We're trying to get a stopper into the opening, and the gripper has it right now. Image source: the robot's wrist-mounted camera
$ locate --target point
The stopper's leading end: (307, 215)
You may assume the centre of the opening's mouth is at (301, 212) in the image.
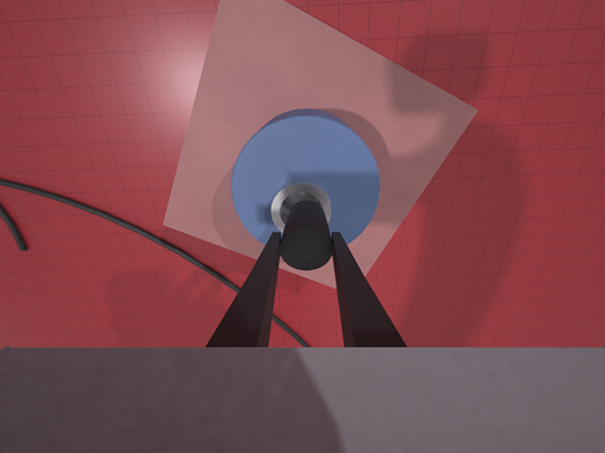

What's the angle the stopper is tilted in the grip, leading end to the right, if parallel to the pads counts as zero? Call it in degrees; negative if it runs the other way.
1

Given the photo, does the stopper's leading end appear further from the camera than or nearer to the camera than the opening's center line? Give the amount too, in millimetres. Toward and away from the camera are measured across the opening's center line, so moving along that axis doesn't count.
0 mm

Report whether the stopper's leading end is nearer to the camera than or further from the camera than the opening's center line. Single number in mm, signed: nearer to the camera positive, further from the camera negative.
0

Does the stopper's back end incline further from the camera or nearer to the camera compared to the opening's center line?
Further

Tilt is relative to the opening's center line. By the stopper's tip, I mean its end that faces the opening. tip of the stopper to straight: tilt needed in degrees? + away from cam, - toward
+8°

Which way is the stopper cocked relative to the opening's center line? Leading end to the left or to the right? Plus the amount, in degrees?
Right, 1°
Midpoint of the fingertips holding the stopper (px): (306, 238)
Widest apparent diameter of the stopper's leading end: 36 px
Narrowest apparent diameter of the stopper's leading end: 30 px
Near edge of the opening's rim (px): (301, 192)
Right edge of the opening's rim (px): (322, 212)
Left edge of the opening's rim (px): (279, 212)
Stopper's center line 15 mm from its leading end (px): (306, 236)
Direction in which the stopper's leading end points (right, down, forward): [0.02, -0.56, 0.83]
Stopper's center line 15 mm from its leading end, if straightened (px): (307, 232)
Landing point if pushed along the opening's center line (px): (306, 212)
